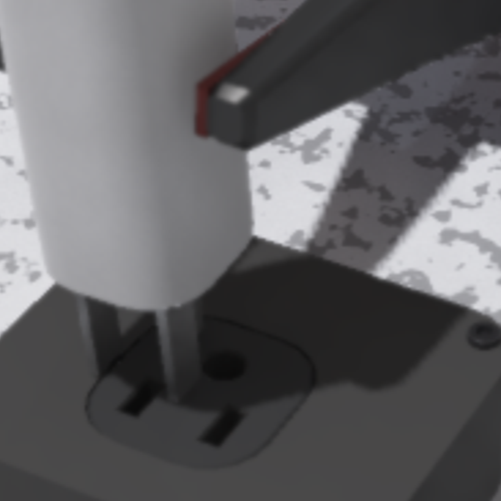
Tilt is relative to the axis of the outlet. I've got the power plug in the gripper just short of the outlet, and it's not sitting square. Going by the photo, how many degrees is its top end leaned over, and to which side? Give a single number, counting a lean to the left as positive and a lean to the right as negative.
2.4°
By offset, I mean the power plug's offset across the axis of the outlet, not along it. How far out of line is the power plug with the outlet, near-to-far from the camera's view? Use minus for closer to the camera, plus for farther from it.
+7 mm
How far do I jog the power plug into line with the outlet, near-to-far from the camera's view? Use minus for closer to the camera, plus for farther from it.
-7 mm
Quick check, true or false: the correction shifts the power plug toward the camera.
True
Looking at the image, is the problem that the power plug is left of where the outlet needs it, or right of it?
It's left of it.
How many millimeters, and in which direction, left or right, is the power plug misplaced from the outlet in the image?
5 mm, left
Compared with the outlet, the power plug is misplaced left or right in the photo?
Left
